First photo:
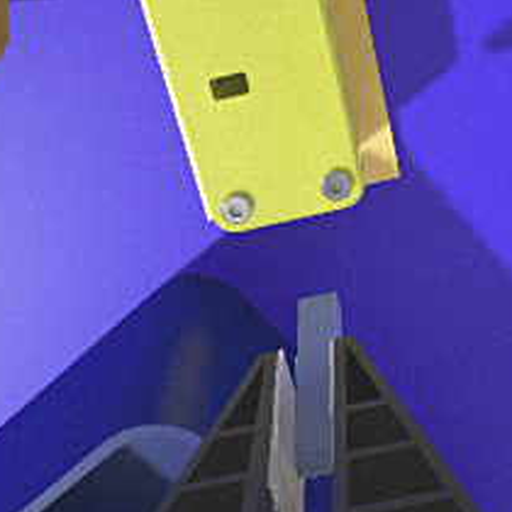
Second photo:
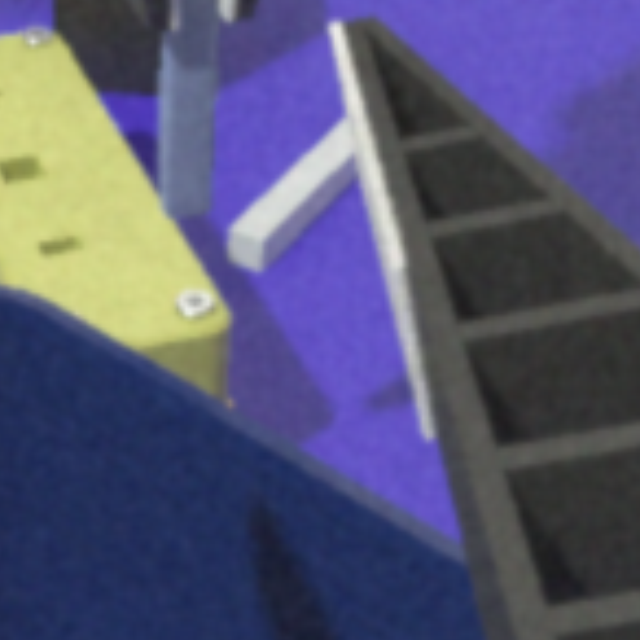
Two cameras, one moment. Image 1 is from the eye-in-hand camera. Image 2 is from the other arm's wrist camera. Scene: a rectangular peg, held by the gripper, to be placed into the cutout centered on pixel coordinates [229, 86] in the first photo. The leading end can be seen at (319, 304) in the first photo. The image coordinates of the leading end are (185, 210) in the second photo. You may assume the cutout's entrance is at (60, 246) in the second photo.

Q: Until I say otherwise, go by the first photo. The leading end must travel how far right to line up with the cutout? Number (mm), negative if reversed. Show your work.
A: Leading end at (319, 304), cutout at (229, 86)
Gap along the axis ≈ 27.4 mm
Pushed straight in, it lands at (319, 246)
Its miss has a component of 107.3 px right
Scale that way ≈ 5.08 px/mm
Offset = 107.3 / 5.08 = 21.1 mm
Answer: -21.1
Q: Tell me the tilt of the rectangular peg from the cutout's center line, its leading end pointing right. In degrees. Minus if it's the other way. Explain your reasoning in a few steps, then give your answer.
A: Leading end at (319, 304)
50 mm back along its center line: (320, 464)
If it were straight, that would be at (320, 464)
The difference has a component of 0.0 px left
At about 7.29 px/mm, that's 0.0 / 7.29 = 0.0 mm
Its back end leans asin(0.0 / 50) = 0° that way
Answer: 0
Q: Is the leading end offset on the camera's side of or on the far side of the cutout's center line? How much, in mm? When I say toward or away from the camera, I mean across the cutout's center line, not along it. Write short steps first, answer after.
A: The first photo: leading end at (319, 304), cutout at (229, 86)
The second photo: leading end at (185, 210), cutout at (60, 246)
Let g be the gap along the axis, d the offset away from the first photo's camera, and s the offset to the right in the first photo
s ≈ 21.1 mm
In the first photo it looks 30.6 mm out along the axis: 0.25 g + 0.95 d - 0.21 s = 30.6
In the second photo it looks 4.7 mm out along the axis: 0.83 g - 0.56 d - 0.06 s = 4.7
Solving: g = 27.2 mm, d = 29.7 mm
Answer: Far side, 29.7 mm
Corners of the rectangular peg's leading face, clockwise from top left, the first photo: (301, 300), (334, 293), (338, 308), (305, 315)
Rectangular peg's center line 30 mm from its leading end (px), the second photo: (189, 24)
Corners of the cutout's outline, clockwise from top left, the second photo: (35, 242), (78, 235), (85, 249), (42, 256)
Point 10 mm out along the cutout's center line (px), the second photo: (59, 195)
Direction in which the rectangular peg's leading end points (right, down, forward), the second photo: [0.01, 0.86, 0.50]
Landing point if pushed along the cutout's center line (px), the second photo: (182, 363)
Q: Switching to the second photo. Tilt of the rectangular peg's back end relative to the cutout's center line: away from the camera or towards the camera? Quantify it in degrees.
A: 0°
